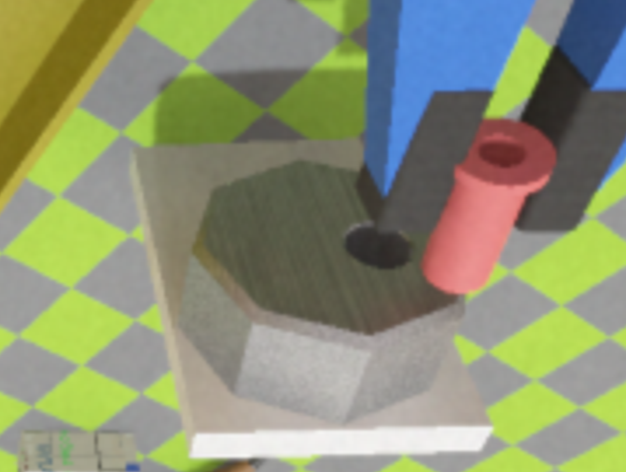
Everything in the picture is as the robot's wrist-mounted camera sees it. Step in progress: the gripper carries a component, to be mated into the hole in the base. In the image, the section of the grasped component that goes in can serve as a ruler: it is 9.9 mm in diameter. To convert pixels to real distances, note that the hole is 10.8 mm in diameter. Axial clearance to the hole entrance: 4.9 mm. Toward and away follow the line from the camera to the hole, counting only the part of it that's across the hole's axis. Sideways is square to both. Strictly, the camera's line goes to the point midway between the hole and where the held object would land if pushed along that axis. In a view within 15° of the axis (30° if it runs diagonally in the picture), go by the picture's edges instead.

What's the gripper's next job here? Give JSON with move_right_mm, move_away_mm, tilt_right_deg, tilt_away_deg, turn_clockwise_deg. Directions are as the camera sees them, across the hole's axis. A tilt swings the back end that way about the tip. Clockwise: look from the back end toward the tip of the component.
{"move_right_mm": -12.0, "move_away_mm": 5.5, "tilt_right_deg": 2, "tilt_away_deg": 8, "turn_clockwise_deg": 0}
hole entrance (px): (378, 245)
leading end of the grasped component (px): (455, 268)
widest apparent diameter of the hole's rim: 69 px
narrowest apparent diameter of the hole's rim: 42 px
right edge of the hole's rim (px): (412, 255)
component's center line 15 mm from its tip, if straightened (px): (488, 195)
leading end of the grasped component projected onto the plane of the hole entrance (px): (446, 290)
